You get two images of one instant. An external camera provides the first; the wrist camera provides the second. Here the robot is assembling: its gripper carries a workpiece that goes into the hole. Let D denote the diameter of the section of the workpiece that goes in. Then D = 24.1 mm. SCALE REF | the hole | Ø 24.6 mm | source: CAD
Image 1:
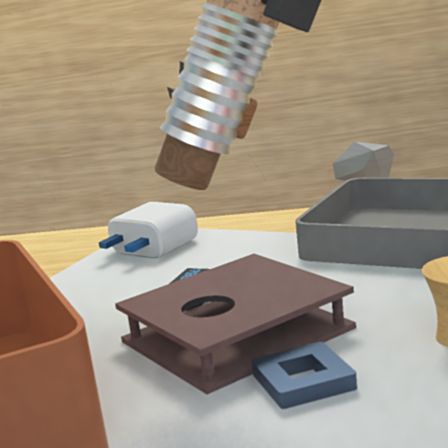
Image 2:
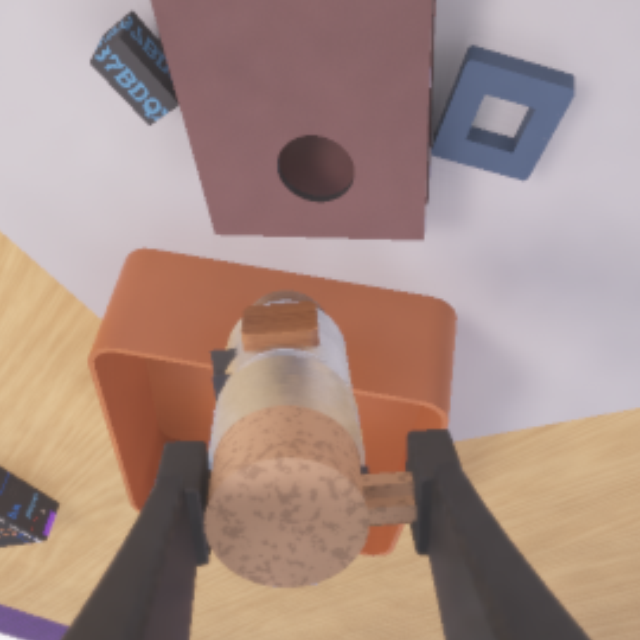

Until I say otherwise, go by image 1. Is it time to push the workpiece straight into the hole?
No. Tilt the workpiece's tail end 28.0 degrees left and 2.4 degrees toward the camera, pivoting on its leading end. Move the workpiece 4.4 mm right and 3.1 mm away from the camera. Then slide it straight in.
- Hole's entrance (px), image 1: [208, 306]
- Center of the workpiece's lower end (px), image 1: [180, 179]
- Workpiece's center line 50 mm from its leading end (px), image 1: [223, 64]
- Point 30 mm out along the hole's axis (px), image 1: [199, 243]
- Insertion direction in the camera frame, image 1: [0.14, 0.93, 0.34]
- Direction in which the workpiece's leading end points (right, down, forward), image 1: [-0.34, 0.90, 0.29]
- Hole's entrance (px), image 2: [315, 170]
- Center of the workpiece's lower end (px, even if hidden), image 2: [286, 330]
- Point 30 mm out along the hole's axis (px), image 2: [300, 238]
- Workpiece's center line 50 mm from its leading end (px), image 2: [286, 420]
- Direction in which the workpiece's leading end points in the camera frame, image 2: [-0.03, -0.56, 0.83]
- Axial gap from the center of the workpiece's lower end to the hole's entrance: 60.4 mm
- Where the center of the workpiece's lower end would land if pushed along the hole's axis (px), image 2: [318, 184]
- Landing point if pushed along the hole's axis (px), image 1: [198, 310]
